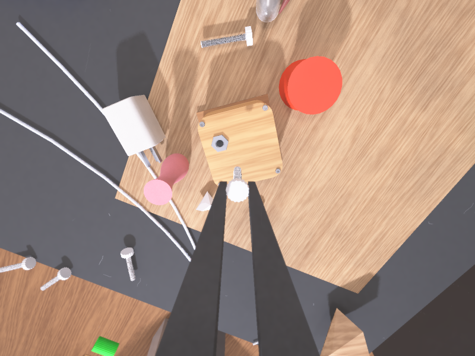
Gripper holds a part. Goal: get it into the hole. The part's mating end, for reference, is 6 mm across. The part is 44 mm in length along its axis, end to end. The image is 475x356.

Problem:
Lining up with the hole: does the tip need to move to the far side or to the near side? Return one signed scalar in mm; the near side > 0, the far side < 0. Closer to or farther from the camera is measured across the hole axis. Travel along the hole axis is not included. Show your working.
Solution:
Tip at (237, 169), hole at (219, 143)
Gap along the axis ≈ 28.8 mm
Pushed straight in, it lands at (237, 158)
Its miss has a component of 13.4 px to the far side
Scale that way ≈ 1.09 px/mm
Offset = 13.4 / 1.09 = 12.3 mm
So: 12.3
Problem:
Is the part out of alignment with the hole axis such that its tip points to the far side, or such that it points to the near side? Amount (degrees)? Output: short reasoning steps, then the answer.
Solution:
If it were straight, the part would be seen about 20° from end-on
It's seen about 18° from end-on
Its tail end leans 20 - 18 = 2° to the near side, so its tip points to the far side
So: 2 degrees to the far side
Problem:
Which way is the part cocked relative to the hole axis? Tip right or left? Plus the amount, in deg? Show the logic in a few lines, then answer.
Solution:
Tip at (237, 169)
30 mm back along its center line: (237, 183)
If it were straight, that would be at (238, 184)
The difference has a component of 0.7 px left
At about 1.49 px/mm, that's 0.7 / 1.49 = 0.5 mm
Its tail end leans asin(0.5 / 30) = 1° that way, so its tip points right
So: 1 degree right
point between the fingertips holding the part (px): (237, 184)
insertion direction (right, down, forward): [-0.01, -0.37, 0.93]
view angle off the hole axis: 14 degrees
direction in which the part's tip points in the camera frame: [0.00, -0.34, 0.94]
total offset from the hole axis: 20.5 mm
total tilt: 2 degrees
